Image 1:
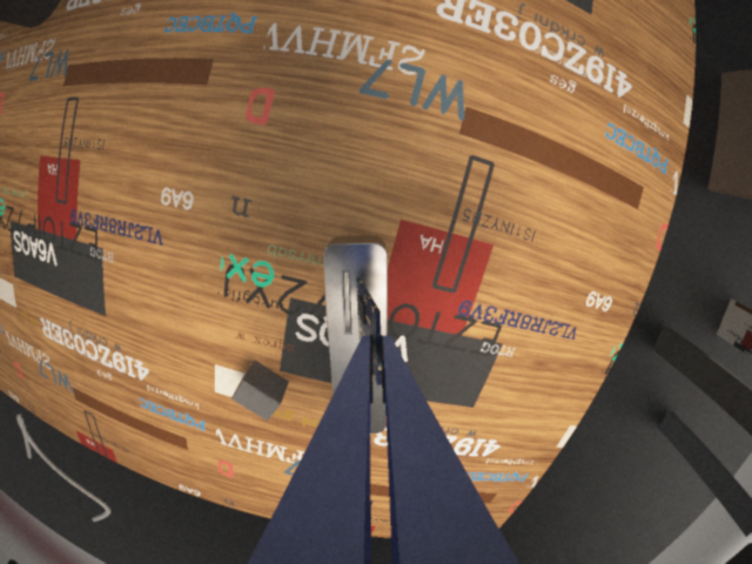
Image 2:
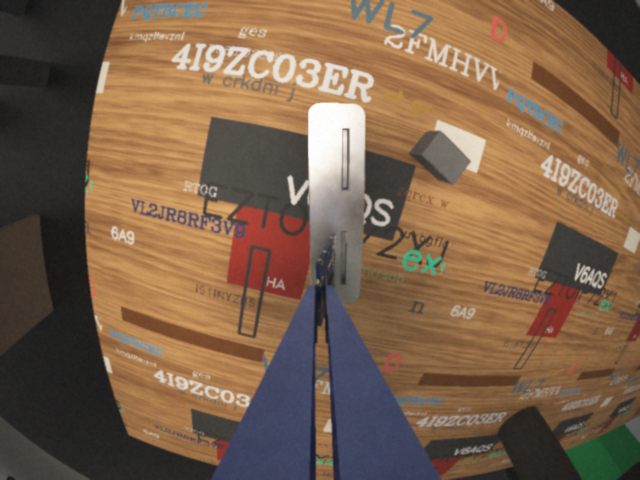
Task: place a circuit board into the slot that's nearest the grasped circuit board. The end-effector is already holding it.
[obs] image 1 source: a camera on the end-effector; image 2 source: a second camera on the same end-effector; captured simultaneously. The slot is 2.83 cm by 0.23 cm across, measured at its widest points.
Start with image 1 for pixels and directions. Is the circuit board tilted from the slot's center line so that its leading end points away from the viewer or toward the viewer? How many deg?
away, 3°
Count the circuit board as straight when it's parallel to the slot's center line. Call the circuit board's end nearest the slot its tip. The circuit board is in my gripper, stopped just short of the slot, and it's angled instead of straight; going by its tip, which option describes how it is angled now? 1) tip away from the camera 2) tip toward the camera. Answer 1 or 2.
1
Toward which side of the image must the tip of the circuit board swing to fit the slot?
Right
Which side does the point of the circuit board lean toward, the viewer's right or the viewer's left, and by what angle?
The viewer's left, 12°
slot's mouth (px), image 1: (346, 304)
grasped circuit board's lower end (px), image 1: (359, 308)
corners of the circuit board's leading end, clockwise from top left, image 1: (355, 277), (359, 277), (362, 337), (358, 337)
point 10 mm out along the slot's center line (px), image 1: (345, 313)
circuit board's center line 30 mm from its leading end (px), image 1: (374, 341)
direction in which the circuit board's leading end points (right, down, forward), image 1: [-0.22, -0.30, 0.93]
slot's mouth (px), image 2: (344, 259)
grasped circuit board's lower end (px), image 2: (334, 259)
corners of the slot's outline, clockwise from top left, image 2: (342, 232), (347, 232), (345, 283), (341, 284)
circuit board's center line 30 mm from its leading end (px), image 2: (322, 288)
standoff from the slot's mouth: 3 mm
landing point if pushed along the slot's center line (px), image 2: (333, 257)
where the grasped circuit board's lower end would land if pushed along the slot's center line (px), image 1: (359, 305)
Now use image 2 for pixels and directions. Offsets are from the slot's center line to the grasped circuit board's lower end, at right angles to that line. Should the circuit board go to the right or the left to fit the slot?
It should go to the right.
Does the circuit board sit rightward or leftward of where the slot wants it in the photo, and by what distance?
Leftward, 5 mm
